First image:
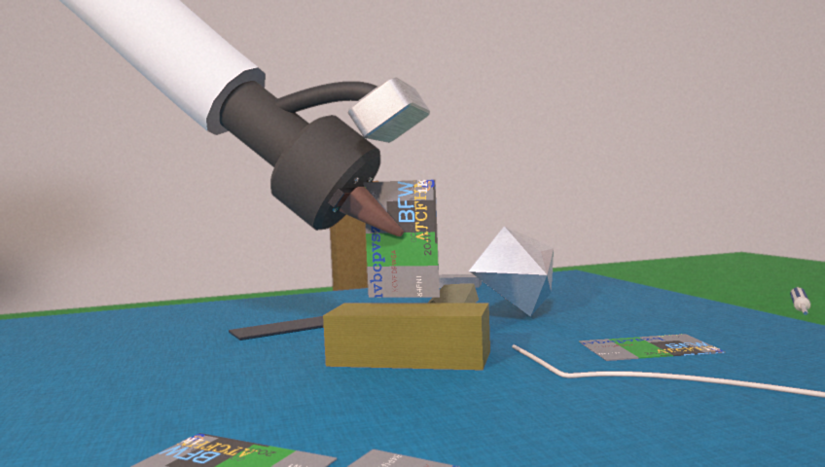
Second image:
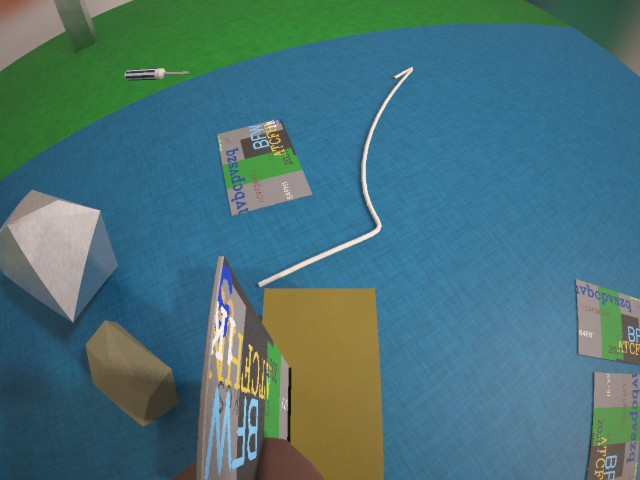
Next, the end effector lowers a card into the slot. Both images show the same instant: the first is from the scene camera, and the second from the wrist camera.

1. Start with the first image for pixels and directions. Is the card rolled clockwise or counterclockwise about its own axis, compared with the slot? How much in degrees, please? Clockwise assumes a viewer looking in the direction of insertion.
0°

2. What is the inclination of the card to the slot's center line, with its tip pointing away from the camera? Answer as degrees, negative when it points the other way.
-1
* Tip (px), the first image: [403, 297]
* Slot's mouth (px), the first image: [404, 305]
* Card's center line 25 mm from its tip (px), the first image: [402, 263]
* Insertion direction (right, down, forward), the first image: [0.04, 1.00, 0.08]
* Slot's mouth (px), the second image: [287, 436]
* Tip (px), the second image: [286, 437]
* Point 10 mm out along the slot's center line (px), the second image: [285, 437]
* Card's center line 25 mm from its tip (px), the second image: [276, 441]
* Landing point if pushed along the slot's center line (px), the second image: [287, 436]
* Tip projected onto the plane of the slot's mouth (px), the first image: [404, 305]
